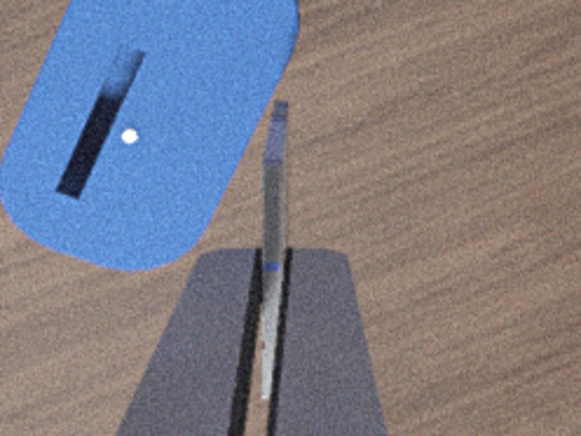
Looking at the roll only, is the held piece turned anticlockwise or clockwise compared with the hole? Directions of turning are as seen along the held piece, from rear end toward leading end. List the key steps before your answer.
Across its leading end, its midline runs from (275, 184) to (289, 184)
Matched to the hole, that would run from (275, 181) to (288, 187)
So it's rolled about 25° anticlockwise
Answer: Anticlockwise

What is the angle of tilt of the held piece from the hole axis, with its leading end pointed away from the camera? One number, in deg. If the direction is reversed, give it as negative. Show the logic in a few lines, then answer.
If it were straight, the held piece would be seen about 34° from end-on
It's seen about 17° from end-on
Its rear end leans 34 - 17 = 17° nearer to the camera, so its leading end points further from the camera
Answer: +17

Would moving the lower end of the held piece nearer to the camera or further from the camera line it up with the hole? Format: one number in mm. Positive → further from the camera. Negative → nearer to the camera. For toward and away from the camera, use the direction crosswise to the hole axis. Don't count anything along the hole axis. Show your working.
Leading end at (282, 184), hole at (99, 123)
Gap along the axis ≈ 3.6 mm
Pushed straight in, it lands at (282, 170)
Its miss has a component of 16.9 px further from the camera
Scale that way ≈ 6.14 px/mm
Offset = 16.9 / 6.14 = 2.8 mm
Answer: -2.8

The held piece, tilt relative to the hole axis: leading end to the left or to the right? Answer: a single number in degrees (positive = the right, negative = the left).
+5

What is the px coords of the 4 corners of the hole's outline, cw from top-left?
(121, 43), (146, 53), (78, 200), (54, 191)

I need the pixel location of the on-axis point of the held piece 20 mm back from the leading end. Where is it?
(276, 237)

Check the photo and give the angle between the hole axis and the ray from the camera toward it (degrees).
32°

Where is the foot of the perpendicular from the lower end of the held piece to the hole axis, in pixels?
(93, 137)

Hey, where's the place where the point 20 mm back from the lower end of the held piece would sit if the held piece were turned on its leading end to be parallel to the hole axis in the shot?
(280, 283)

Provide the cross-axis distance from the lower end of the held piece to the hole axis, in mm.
27.6 mm
